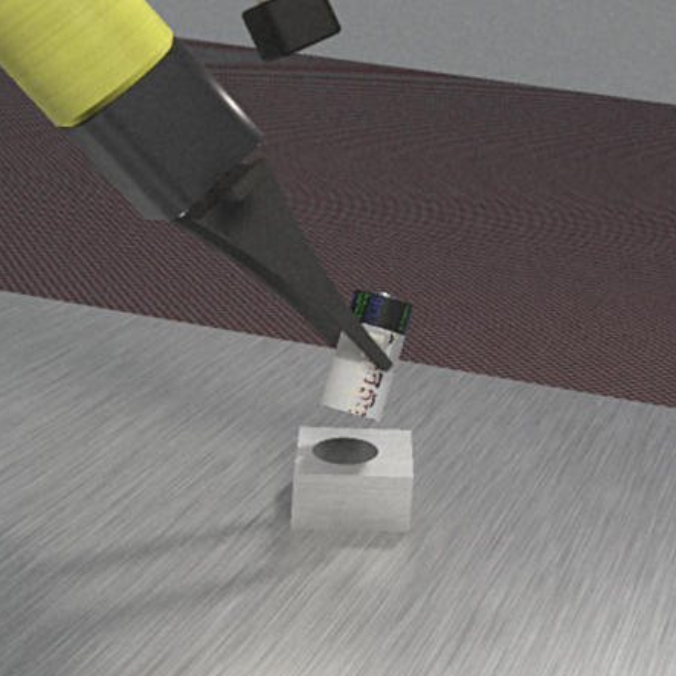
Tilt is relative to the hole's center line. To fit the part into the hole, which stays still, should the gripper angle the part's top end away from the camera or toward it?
Angle the top end 21.9 degrees toward the camera.
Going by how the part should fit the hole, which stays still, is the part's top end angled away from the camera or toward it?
The top end is angled 21.9 degrees away from the camera.
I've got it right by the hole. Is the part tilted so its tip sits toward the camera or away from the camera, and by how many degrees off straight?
Tip toward the camera, 21.9°
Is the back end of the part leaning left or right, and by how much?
Right, 13.1°
